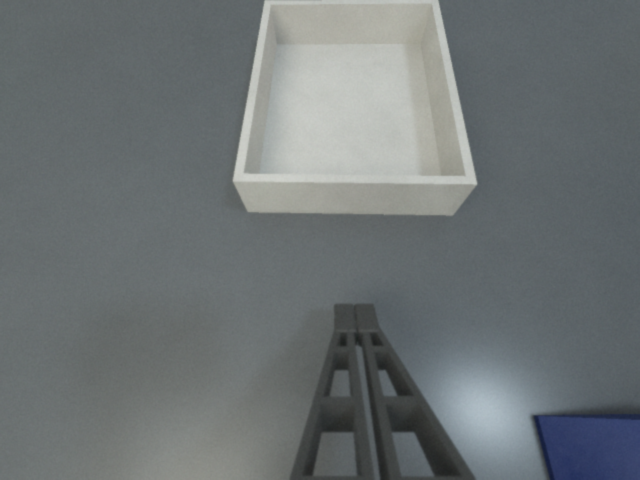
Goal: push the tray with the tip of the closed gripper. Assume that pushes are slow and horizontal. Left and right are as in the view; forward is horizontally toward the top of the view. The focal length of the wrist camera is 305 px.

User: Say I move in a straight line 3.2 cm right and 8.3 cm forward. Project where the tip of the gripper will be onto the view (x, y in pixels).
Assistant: (412, 138)

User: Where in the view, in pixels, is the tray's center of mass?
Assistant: (349, 105)

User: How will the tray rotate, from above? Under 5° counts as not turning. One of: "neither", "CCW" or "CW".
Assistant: CCW

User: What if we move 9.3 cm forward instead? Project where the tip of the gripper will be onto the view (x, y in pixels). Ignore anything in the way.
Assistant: (345, 124)

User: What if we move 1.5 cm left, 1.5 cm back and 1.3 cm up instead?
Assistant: (312, 350)

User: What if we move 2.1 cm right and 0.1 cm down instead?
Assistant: (408, 311)

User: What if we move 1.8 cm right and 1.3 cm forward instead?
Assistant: (398, 276)

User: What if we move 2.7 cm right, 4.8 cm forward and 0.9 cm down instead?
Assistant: (406, 209)
